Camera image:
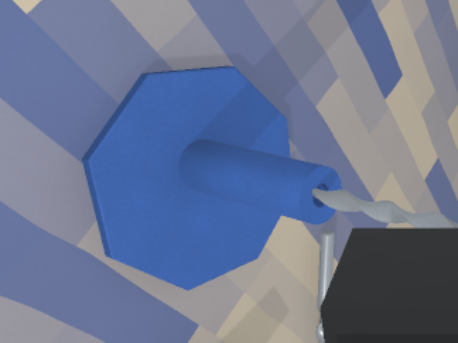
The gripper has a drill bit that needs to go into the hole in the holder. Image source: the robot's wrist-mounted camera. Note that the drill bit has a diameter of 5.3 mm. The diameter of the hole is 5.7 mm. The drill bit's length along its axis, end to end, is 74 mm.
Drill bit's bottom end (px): (318, 194)
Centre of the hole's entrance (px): (321, 195)
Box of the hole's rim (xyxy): [313, 184, 329, 206]
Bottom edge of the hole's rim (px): (318, 206)
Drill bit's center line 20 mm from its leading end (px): (383, 210)

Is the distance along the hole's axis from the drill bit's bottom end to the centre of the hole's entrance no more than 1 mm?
Yes
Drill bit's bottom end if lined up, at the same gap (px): (322, 195)
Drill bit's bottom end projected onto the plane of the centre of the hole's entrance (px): (318, 194)
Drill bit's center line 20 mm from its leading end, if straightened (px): (383, 210)

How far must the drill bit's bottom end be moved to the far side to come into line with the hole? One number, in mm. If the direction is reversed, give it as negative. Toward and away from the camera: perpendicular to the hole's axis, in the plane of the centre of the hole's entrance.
+1
